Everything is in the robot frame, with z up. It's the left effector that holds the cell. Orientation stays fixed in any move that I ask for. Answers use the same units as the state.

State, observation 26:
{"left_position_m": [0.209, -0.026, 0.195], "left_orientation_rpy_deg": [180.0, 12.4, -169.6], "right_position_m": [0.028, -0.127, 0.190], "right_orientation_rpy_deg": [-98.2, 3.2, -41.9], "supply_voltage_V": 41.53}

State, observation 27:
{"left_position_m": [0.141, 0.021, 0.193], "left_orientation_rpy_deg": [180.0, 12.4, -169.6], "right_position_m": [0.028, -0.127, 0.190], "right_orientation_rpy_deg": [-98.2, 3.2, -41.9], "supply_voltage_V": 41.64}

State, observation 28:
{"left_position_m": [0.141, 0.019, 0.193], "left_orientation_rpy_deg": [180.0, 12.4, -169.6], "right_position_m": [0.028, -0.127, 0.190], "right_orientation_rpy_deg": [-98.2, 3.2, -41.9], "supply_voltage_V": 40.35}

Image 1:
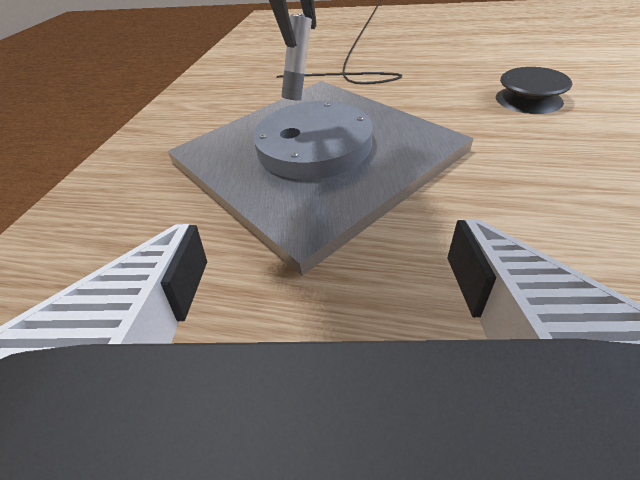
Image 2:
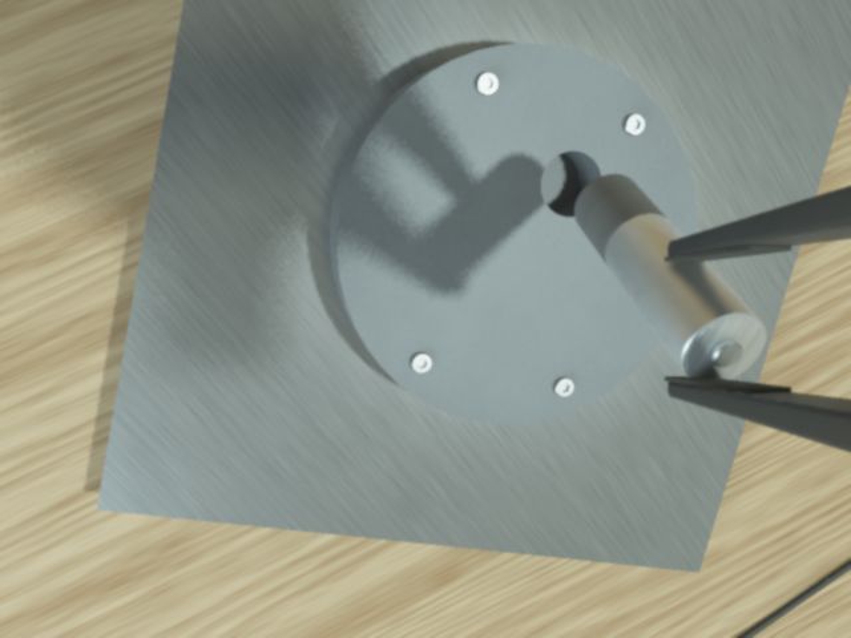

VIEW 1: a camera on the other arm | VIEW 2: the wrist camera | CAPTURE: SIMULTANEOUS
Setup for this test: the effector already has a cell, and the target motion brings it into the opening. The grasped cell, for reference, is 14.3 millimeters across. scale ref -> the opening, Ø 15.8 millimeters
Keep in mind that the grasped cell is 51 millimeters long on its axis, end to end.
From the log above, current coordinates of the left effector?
[0.141, 0.019, 0.193]

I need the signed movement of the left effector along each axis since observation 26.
[-0.068, 0.045, -0.002]

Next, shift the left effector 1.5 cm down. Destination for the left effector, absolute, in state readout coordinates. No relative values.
[0.141, 0.019, 0.178]
